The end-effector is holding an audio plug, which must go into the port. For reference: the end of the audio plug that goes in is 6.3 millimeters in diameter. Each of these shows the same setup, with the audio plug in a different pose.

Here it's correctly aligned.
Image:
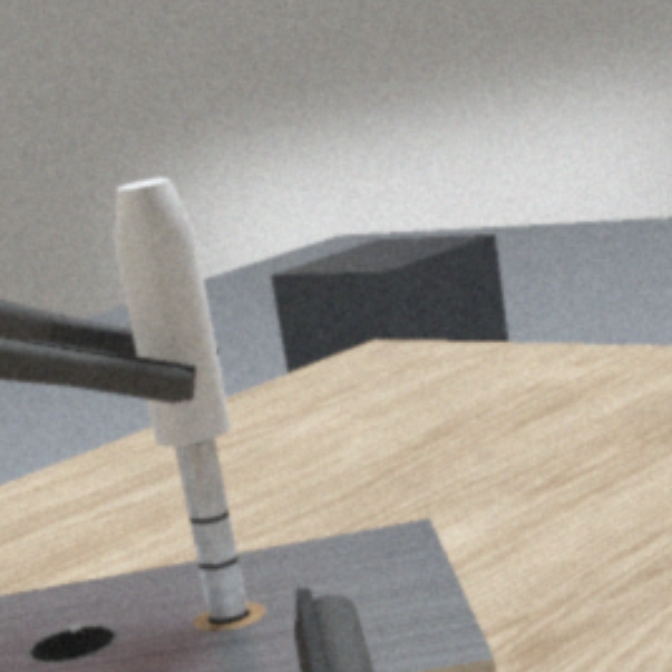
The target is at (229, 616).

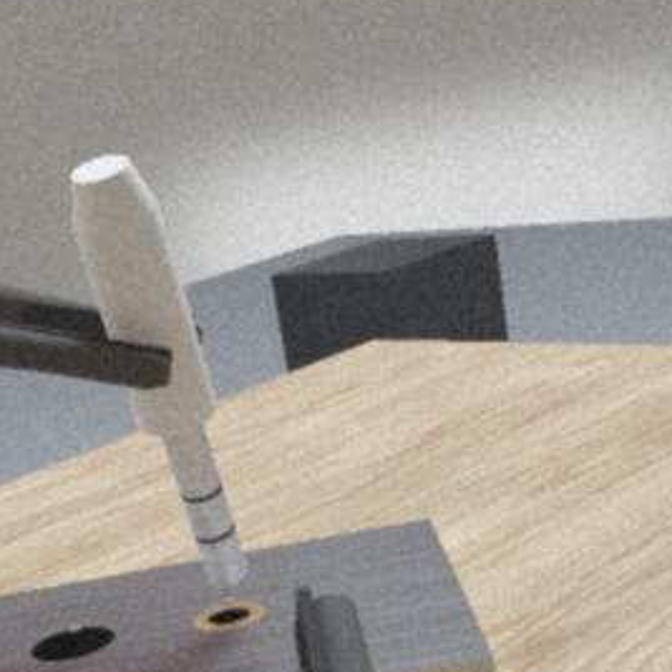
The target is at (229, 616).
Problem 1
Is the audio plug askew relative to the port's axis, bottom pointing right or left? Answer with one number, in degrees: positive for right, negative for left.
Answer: 5.3
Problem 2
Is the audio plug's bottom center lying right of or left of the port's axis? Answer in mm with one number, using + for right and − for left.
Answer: 1.2
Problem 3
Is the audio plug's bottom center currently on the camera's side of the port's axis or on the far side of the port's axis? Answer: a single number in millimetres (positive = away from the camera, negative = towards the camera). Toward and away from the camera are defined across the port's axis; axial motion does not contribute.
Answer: -4.1
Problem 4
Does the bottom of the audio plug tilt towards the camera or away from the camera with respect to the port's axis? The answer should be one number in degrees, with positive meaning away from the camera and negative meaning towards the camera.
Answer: 16.1
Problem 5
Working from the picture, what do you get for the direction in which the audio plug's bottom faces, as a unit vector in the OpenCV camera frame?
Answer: [0.27, 0.78, 0.57]

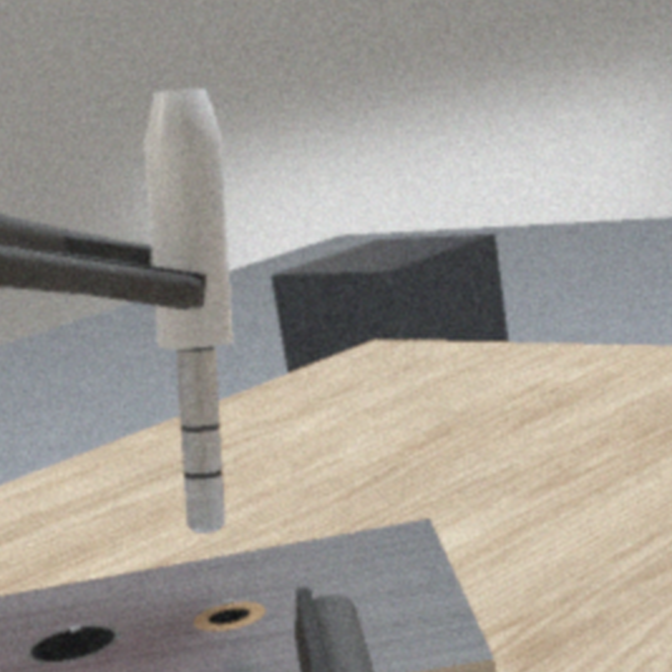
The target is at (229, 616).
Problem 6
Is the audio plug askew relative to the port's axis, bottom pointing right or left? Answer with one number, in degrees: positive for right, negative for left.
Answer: -7.7
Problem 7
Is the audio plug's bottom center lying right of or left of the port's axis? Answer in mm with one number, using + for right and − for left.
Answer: -0.9
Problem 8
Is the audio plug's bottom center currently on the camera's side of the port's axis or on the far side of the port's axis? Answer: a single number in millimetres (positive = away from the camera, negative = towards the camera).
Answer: 9.0
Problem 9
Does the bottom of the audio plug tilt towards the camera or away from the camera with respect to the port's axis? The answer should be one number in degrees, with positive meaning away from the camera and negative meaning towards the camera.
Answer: -4.4
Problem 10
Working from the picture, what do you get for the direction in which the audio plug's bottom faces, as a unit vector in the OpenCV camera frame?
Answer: [0.06, 0.97, 0.25]

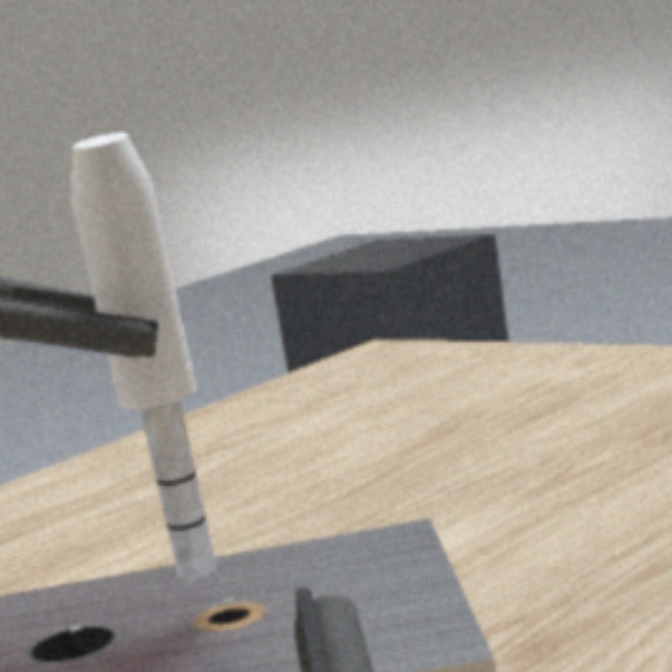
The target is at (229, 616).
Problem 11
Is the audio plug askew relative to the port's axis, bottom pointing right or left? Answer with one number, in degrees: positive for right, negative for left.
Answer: 1.2
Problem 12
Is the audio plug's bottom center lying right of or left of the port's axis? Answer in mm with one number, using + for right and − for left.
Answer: -3.5
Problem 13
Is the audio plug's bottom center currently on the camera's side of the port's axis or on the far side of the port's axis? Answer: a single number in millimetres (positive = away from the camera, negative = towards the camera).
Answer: 0.8
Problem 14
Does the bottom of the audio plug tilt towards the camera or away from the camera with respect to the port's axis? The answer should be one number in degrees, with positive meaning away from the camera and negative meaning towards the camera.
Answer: 4.7
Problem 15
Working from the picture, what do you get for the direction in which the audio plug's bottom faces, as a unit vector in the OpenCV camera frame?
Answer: [0.21, 0.89, 0.40]

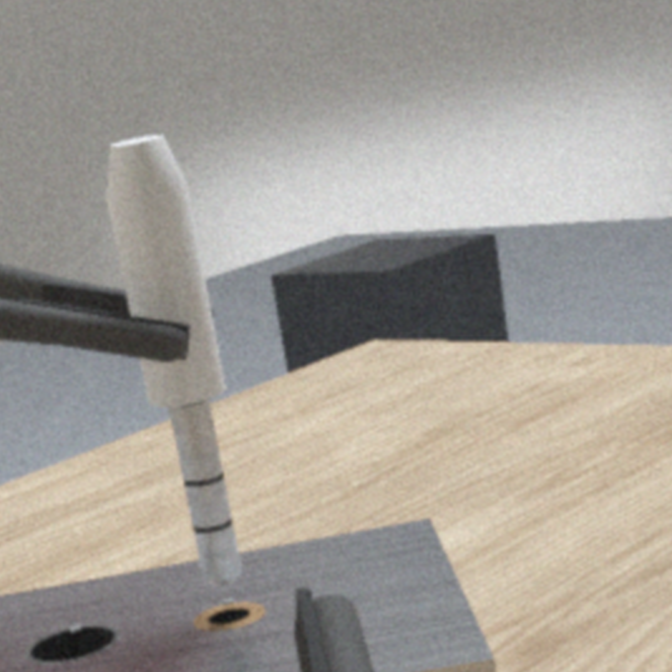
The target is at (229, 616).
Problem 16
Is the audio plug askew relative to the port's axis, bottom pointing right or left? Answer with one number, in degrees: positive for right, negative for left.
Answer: 0.0
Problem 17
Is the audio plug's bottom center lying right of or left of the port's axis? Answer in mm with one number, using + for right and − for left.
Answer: 0.3
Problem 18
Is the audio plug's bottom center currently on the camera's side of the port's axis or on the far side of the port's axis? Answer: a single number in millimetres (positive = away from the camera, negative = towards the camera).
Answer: 0.0
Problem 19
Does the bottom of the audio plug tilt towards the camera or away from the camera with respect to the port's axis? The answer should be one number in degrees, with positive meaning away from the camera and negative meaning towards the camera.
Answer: 0.0
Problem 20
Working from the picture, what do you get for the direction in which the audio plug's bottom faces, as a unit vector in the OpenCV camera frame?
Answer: [0.19, 0.92, 0.33]
